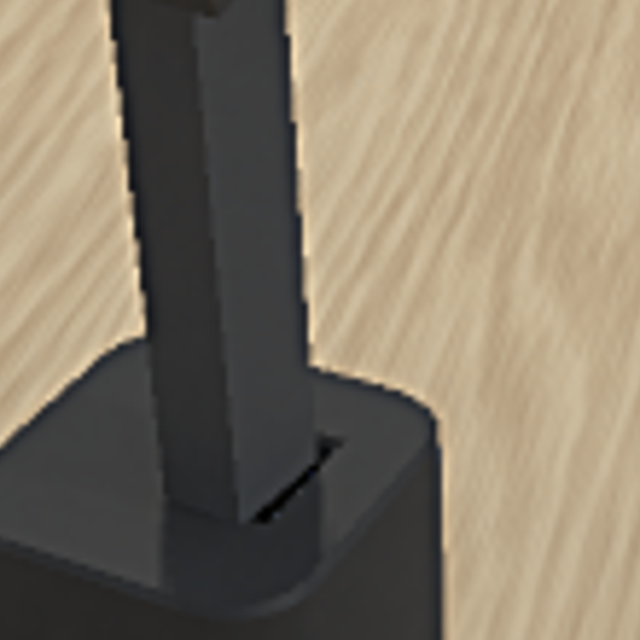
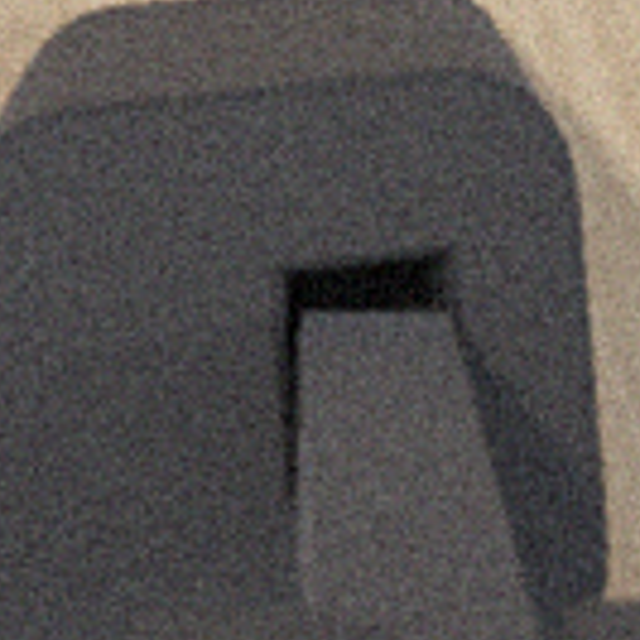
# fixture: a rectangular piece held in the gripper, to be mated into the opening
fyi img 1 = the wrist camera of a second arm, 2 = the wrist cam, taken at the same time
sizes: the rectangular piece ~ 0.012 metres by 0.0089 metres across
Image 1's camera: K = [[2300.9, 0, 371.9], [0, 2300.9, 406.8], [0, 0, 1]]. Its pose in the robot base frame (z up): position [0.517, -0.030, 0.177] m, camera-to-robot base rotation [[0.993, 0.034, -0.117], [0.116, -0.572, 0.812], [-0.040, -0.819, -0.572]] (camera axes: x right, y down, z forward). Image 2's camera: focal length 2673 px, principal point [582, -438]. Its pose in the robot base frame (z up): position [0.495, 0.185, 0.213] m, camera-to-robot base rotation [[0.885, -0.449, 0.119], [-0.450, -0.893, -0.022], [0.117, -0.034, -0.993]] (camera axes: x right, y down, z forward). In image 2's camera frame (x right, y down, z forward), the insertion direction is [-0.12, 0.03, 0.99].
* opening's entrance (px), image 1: [255, 466]
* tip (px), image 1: [241, 477]
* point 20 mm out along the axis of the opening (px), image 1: [239, 286]
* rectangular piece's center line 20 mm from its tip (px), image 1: [225, 297]
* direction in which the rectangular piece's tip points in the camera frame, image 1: [0.04, 0.82, 0.57]
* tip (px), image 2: [374, 413]
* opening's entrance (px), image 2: [371, 374]
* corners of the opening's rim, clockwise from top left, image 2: [279, 275], [445, 256], [463, 473], [297, 494]
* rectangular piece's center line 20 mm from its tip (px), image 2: [388, 519]
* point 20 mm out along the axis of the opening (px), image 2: [386, 475]
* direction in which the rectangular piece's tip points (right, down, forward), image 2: [-0.12, 0.03, 0.99]
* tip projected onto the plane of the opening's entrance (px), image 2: [373, 412]
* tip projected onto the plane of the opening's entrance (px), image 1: [241, 478]
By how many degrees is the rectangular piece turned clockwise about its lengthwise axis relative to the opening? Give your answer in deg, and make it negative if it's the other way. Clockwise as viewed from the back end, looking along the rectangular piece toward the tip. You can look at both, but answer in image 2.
+6
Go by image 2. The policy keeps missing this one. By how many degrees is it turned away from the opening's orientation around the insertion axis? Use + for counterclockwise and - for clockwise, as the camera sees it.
-6°
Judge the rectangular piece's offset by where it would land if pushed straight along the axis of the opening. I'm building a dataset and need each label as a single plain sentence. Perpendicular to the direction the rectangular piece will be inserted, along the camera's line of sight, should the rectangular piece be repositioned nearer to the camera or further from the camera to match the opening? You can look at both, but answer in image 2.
It should be repositioned nearer to the camera.
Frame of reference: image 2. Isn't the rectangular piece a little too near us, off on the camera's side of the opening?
No
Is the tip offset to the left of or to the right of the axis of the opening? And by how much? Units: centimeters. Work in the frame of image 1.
0.14 cm left
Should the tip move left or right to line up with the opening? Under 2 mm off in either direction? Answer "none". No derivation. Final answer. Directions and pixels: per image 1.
none
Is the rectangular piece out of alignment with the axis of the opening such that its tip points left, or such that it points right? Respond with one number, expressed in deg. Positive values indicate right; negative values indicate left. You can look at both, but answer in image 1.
0
